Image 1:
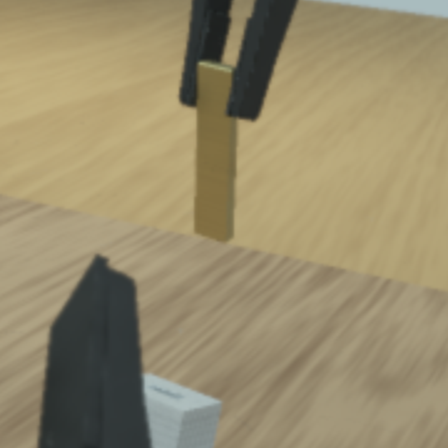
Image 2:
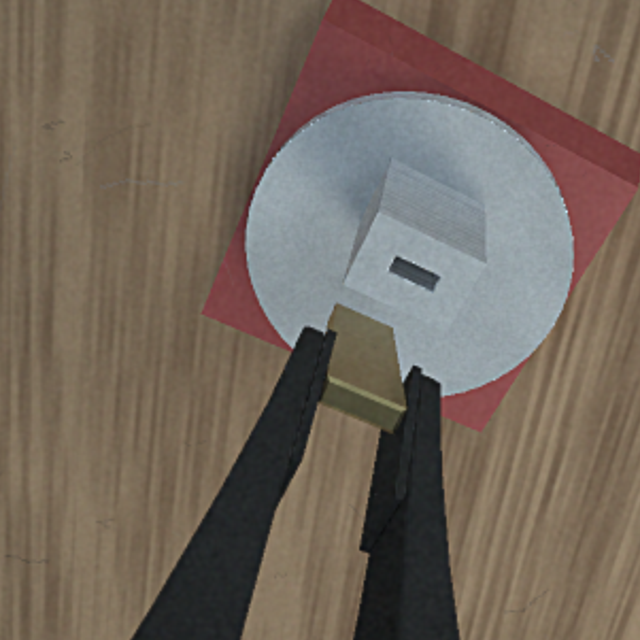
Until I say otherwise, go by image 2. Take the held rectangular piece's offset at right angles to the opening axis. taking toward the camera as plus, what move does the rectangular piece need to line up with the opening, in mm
-9.3 mm
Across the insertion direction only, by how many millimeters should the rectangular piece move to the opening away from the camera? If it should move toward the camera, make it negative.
+9.3 mm
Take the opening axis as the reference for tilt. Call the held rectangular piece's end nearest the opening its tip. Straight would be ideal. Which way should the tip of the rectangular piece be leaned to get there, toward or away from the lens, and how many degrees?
Toward the lens, 18.0°
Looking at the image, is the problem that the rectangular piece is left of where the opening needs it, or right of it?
It's left of it.
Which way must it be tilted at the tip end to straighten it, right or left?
right
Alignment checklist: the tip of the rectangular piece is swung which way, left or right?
left
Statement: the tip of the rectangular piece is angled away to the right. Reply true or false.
false
